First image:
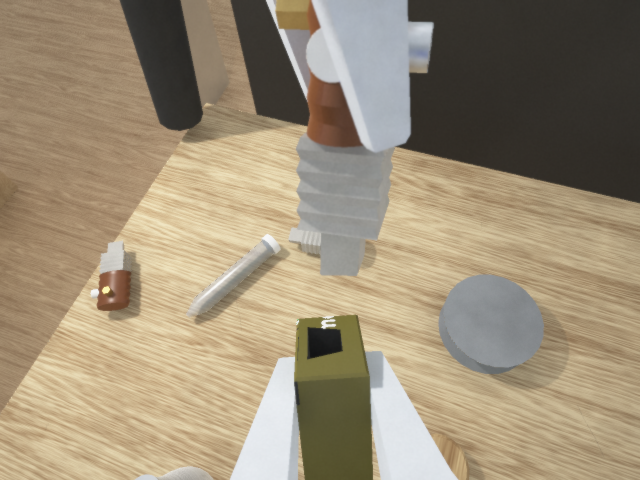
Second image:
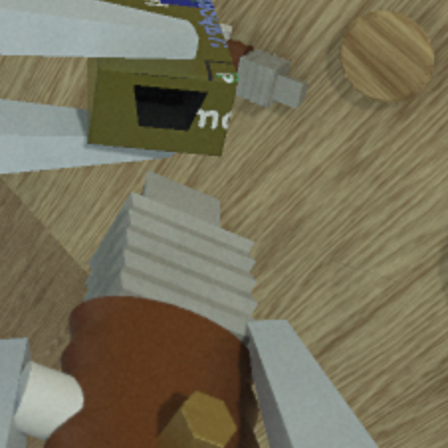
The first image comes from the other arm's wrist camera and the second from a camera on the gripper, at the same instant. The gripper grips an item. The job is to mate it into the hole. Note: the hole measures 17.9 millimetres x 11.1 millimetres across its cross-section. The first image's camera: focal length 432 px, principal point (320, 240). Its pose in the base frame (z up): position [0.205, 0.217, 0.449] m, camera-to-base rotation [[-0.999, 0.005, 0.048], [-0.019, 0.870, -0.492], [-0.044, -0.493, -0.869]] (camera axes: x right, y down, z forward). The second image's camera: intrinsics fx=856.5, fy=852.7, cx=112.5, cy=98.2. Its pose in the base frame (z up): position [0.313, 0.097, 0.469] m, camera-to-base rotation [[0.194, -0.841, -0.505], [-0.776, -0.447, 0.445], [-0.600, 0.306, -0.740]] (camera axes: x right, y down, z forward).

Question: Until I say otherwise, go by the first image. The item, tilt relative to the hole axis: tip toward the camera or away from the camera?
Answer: away

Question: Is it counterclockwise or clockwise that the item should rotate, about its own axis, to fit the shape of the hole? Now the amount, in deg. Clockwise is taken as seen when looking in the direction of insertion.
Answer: counterclockwise, 16°

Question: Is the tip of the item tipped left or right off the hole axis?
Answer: left

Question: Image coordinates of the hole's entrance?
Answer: (324, 341)

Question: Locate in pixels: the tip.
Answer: (344, 263)

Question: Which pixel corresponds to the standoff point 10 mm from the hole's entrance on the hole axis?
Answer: (322, 314)

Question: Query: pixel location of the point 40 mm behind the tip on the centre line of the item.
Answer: (350, 131)

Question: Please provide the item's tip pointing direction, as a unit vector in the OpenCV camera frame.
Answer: [-0.02, 0.88, 0.48]

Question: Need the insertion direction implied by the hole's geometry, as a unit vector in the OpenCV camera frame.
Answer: [0.07, 0.93, 0.36]

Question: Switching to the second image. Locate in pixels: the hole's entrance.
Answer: (167, 108)

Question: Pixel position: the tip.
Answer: (173, 200)

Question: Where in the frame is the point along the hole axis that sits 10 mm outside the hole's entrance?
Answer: (170, 130)

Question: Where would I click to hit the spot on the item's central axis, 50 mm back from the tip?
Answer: (160, 390)

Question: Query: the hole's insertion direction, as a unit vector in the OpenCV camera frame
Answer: [-0.03, -0.48, 0.88]

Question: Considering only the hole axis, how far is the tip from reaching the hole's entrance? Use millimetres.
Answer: 26.9 mm

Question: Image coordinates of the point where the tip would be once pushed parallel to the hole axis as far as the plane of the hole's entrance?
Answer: (163, 136)

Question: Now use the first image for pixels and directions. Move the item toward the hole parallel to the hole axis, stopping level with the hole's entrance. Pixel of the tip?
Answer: (348, 339)
